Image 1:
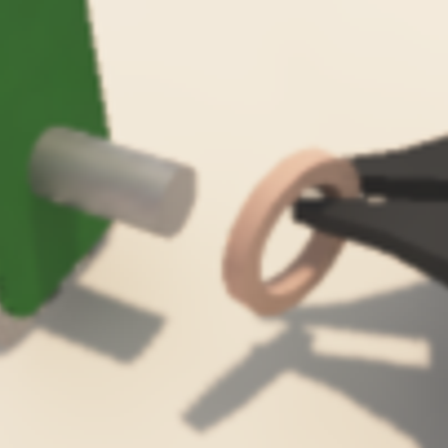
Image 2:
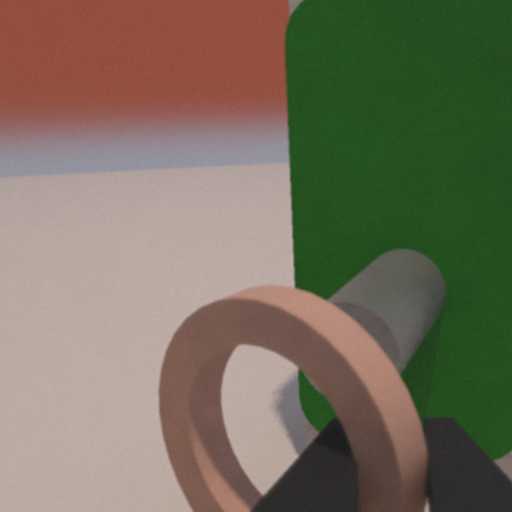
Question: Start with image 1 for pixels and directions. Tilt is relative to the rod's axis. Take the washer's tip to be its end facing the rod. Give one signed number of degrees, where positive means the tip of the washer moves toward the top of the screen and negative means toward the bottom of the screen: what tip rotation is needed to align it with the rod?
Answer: -12
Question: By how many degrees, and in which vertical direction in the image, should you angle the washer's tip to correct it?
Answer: 12° down
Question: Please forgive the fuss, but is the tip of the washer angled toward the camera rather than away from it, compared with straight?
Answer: No
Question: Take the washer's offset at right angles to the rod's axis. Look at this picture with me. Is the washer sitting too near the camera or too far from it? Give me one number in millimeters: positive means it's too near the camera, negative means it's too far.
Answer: -1.5 mm
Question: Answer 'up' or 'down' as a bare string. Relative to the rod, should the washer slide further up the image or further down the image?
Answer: down
